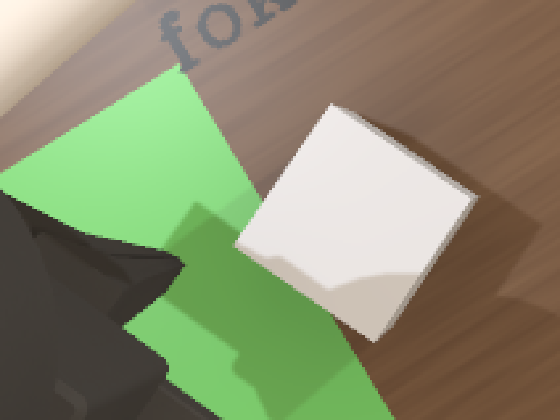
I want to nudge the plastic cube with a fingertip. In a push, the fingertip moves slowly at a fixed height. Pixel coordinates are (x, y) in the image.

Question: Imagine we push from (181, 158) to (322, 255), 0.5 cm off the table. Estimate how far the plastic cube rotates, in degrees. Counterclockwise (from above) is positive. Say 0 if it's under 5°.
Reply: 23
